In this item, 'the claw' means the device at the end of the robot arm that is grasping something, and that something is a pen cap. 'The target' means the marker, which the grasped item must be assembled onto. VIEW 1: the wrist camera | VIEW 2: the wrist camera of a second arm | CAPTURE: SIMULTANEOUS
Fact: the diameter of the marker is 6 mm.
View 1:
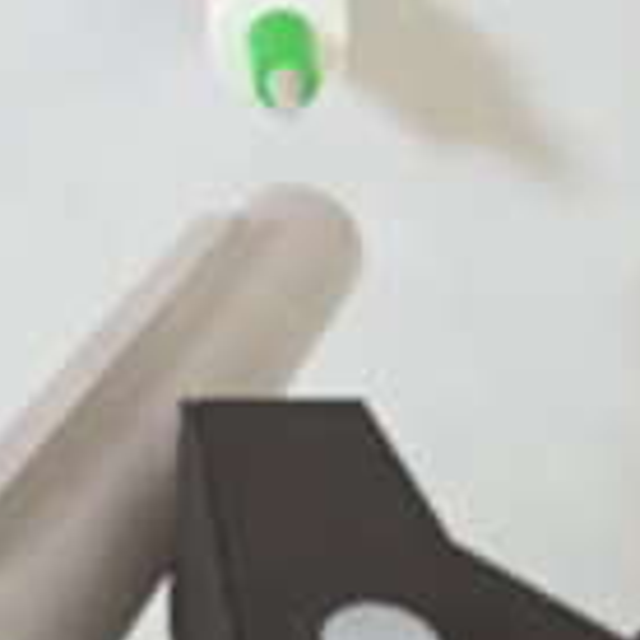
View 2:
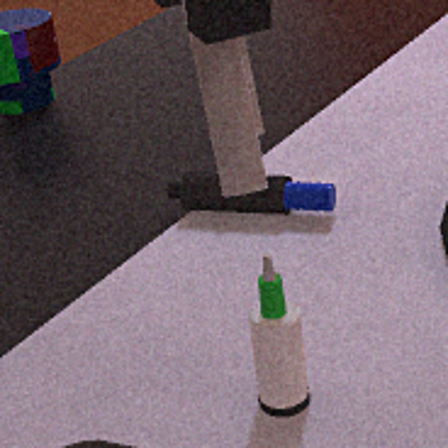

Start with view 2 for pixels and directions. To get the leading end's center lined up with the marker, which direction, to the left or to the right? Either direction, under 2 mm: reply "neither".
right
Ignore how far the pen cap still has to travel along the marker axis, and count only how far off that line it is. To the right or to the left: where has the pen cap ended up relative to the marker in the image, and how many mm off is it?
To the left, 3 mm
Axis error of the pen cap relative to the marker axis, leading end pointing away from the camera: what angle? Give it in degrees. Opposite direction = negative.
-20
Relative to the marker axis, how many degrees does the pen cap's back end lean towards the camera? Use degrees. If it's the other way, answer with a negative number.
-20
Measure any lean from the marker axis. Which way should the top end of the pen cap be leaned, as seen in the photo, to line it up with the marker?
Right
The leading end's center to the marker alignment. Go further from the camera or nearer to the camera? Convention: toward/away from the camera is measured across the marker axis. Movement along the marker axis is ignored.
further
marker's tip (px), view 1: [290, 113]
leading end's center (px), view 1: [296, 247]
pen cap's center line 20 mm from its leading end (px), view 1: [203, 371]
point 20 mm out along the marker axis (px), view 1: [306, 231]
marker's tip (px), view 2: [266, 255]
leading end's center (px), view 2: [245, 191]
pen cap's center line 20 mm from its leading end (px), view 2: [226, 100]
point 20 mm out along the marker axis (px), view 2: [257, 175]
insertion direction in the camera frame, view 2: [0.10, 0.89, 0.43]
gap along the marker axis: 17 mm
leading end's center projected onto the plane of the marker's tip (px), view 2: [254, 258]
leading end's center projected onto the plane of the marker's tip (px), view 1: [283, 146]
